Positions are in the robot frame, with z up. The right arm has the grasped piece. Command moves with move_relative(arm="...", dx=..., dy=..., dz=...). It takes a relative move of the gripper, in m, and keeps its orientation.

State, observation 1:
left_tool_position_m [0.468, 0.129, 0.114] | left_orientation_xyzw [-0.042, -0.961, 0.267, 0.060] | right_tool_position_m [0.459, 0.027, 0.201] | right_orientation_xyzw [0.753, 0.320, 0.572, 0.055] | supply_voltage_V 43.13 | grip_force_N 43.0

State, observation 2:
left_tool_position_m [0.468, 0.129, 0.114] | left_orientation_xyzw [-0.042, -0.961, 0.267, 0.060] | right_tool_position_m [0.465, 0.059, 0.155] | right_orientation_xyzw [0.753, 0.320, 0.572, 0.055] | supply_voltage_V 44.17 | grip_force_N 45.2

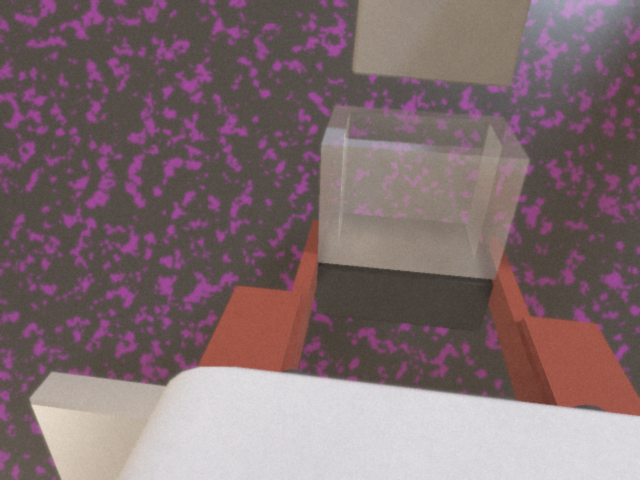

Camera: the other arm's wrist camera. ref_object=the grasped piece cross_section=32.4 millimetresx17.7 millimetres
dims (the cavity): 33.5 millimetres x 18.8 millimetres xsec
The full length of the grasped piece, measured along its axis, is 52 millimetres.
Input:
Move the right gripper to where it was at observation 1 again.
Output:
move_relative(arm="right", dx=-0.006, dy=-0.032, dz=0.046)
